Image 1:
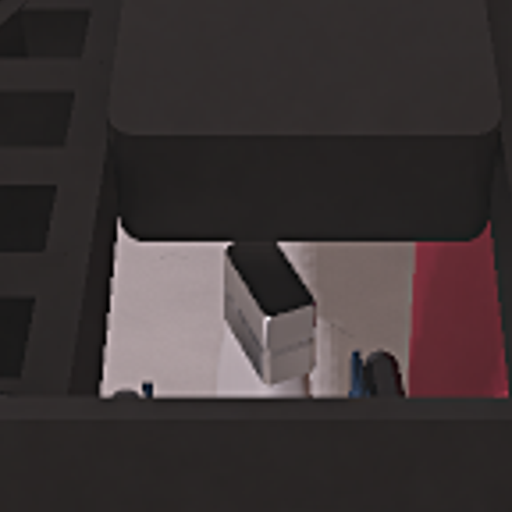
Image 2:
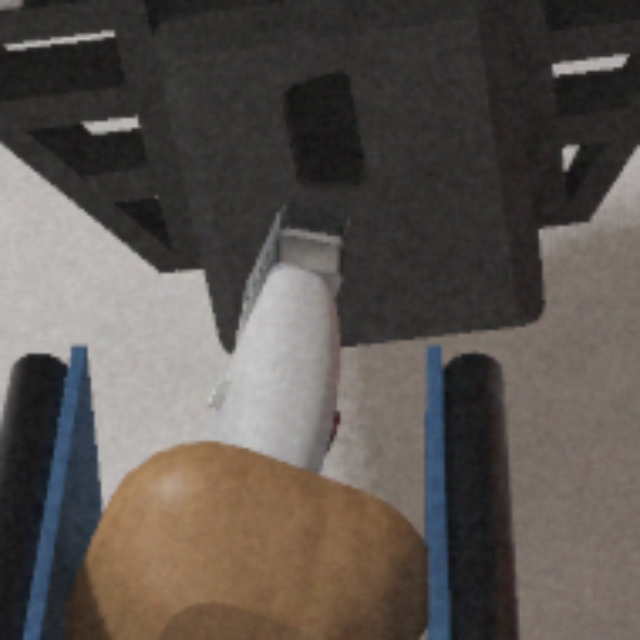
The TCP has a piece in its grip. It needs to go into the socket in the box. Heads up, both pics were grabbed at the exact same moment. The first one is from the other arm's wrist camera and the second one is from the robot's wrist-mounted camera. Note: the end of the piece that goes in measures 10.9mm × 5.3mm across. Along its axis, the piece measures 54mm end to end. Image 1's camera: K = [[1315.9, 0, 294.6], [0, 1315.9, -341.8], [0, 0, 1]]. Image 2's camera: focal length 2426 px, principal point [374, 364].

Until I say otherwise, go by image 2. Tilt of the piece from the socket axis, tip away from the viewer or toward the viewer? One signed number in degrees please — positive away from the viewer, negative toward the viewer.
+3

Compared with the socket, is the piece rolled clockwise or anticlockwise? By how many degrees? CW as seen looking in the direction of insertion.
31° clockwise

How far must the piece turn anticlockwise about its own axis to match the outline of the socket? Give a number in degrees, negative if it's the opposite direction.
+31

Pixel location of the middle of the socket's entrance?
[326, 134]

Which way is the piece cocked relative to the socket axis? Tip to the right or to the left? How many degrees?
2° right

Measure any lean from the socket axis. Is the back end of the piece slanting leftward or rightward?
It slants leftward.

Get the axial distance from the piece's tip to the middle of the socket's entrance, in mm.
19.8

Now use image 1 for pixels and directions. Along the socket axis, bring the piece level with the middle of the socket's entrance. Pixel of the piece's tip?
[264, 141]

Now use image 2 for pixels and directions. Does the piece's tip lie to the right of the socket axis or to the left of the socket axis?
left

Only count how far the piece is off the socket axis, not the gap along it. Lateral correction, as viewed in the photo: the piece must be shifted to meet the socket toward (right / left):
Right

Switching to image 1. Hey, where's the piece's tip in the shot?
[266, 271]

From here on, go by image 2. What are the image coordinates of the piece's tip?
[294, 255]

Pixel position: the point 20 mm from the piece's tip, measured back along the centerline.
[275, 387]

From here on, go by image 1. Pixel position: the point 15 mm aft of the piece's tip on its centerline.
[265, 365]

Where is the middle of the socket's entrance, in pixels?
[285, 139]

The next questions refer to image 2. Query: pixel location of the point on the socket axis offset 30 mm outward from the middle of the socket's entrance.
[314, 325]

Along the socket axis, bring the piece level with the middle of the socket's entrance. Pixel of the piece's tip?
[304, 135]
